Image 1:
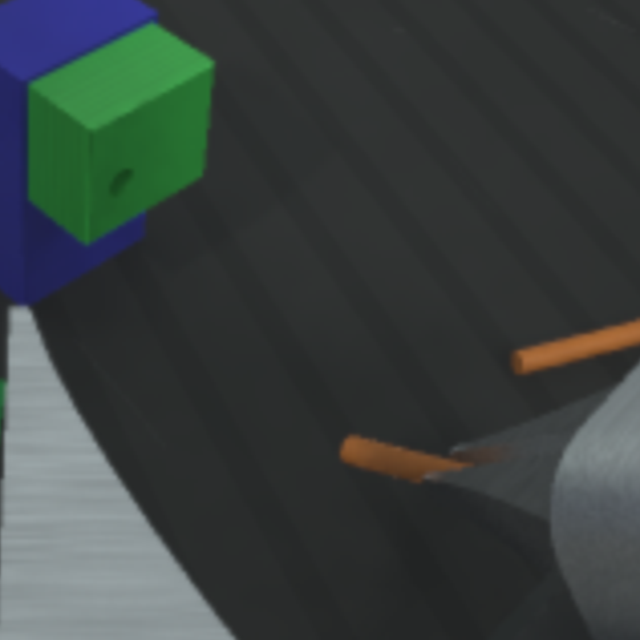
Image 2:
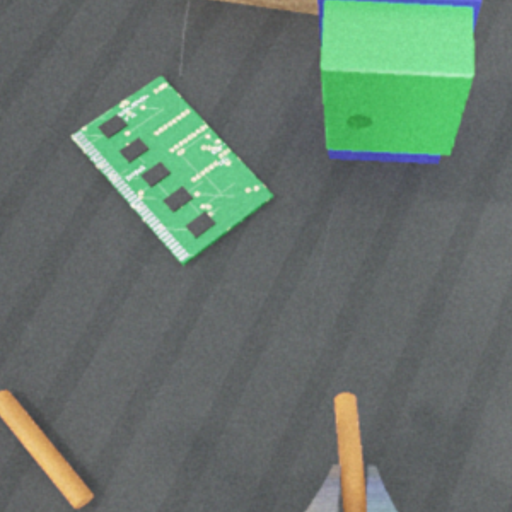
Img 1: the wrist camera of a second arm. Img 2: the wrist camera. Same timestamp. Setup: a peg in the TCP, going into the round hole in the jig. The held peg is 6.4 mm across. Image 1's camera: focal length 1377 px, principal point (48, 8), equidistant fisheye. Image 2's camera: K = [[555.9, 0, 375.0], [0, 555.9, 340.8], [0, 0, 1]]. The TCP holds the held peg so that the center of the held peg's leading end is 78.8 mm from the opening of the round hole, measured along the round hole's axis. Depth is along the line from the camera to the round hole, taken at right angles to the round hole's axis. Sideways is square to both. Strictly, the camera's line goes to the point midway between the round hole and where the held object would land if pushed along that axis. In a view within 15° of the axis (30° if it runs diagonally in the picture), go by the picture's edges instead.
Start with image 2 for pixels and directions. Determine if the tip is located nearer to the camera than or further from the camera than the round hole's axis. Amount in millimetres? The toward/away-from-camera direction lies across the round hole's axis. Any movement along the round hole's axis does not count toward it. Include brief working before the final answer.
Image 2: tip at (345, 399), round hole at (359, 123)
Image 1: tip at (349, 449), round hole at (121, 182)
Let g be the gap along the axis, d the offset away from image 2's camera, and s the offset to the right in image 2
s ≈ -1.3 mm
In image 2 it looks 79.4 mm out along the axis: 0.81 g + 0.59 d = 79.4
In image 1 it looks 17.7 mm across the axis (down is positive): 0.63 d - 0.77 s = 17.7
Solving: g = 78.7 mm, d = 26.5 mm
Final answer: 26.5 mm further
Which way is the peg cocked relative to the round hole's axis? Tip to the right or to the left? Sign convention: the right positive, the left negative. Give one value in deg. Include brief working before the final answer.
Tip at (345, 399)
30 mm back along its center line: (353, 491)
If it were straight, that would be at (341, 500)
The difference has a component of 12.0 px to the right
At about 3.51 px/mm, that's 12.0 / 3.51 = 3.4 mm
Its tail end leans asin(3.4 / 30) = 7° that way, so its tip points to the left
Final answer: -7
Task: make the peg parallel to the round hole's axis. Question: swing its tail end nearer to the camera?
no
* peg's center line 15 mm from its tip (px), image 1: (405, 464)
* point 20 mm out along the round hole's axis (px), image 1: (180, 226)
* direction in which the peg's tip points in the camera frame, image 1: [-0.68, -0.03, 0.73]
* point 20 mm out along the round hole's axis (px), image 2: (357, 183)
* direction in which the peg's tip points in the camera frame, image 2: [-0.11, -0.79, 0.61]
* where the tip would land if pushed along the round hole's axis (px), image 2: (353, 171)
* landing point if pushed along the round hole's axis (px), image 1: (112, 264)
